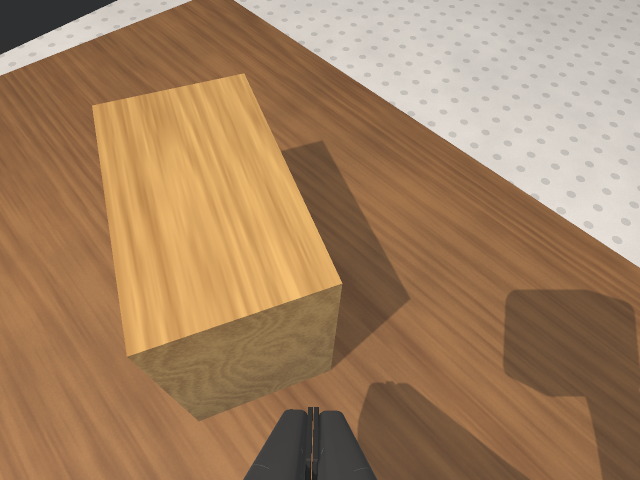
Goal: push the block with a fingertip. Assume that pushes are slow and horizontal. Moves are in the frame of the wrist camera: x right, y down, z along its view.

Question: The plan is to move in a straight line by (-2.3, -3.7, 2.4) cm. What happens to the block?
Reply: It slides along with almost no turn.

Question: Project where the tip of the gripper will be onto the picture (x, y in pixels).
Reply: (243, 284)

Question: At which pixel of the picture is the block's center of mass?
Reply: (221, 249)

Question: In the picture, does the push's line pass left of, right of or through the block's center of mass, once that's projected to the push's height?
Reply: Through it

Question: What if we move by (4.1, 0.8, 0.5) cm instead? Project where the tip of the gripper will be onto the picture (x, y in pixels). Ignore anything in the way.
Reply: (462, 454)

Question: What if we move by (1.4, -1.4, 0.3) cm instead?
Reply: (365, 376)

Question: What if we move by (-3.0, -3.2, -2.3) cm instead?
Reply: (170, 328)

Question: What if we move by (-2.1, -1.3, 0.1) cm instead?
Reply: (234, 384)

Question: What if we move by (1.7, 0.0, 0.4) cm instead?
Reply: (374, 427)
